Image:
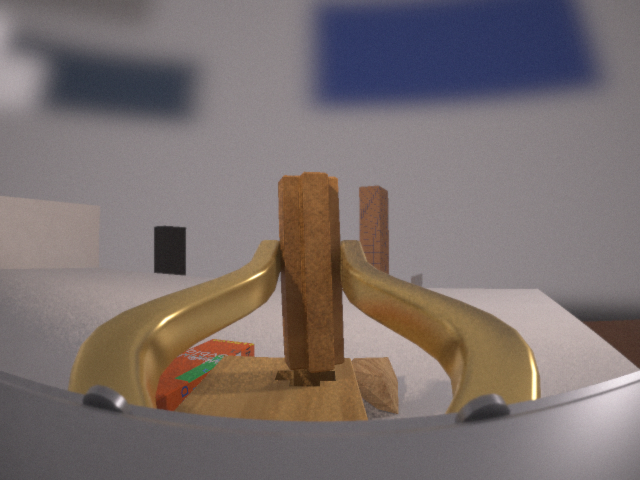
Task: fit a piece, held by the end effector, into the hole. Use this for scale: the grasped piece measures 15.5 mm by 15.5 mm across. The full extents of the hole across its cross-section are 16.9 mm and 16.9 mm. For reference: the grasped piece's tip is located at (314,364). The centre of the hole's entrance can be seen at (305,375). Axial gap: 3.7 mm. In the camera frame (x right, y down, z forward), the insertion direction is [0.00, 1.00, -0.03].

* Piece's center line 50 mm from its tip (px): (307,186)
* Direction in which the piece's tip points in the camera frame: [0.04, 1.00, -0.05]
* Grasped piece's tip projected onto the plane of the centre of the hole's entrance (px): (314,376)
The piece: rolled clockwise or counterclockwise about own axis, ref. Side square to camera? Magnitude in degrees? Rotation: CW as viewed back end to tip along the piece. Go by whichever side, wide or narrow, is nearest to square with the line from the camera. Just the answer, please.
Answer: Counterclockwise, 15°
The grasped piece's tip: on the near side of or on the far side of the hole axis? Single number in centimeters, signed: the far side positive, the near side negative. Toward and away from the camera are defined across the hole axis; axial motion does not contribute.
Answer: -0.06
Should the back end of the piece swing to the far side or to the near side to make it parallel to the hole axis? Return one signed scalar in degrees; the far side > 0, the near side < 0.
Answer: -1
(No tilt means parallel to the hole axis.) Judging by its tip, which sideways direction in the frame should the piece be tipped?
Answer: Left
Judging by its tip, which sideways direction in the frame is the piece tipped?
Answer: Right
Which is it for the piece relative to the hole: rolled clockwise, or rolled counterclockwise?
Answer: Counterclockwise
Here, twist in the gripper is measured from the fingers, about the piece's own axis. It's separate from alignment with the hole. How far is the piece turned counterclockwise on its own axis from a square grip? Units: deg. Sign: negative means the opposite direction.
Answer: 17
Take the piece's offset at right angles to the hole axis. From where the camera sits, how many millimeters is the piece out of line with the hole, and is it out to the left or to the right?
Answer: 2.4 mm, to the right
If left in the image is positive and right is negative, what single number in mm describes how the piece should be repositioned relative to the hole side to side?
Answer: +2.4 mm
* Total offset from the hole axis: 0.25 cm
